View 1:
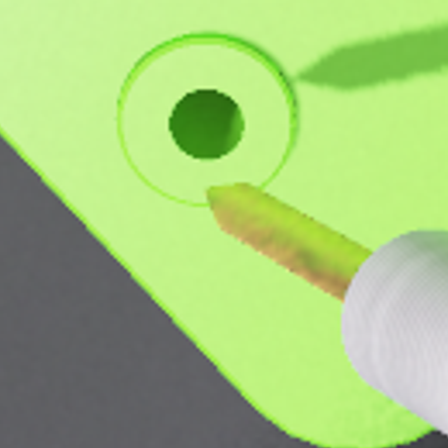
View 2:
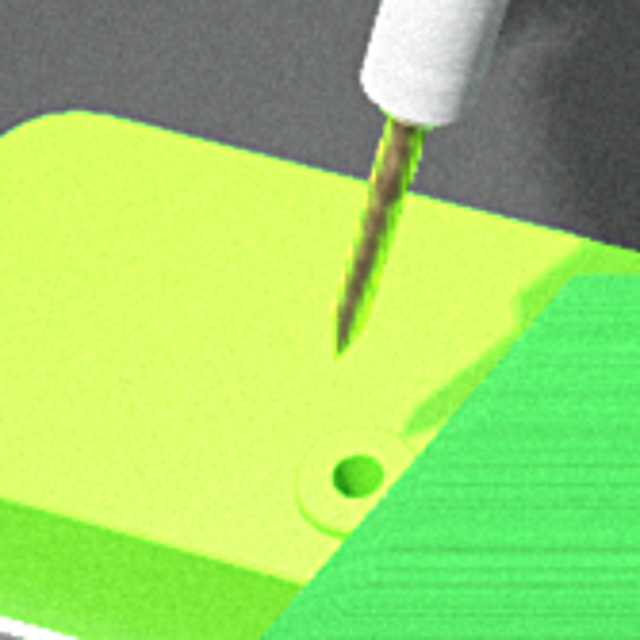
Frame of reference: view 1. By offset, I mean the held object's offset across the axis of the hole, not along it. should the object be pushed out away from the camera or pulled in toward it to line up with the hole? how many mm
pushed out away from the camera, 0.6 mm
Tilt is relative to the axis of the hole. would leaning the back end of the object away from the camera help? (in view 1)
yes
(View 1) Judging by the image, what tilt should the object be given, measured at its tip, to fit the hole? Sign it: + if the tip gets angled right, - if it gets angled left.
21.7°
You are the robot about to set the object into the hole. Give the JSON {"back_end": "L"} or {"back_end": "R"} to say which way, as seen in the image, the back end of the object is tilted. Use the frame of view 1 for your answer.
{"back_end": "R"}
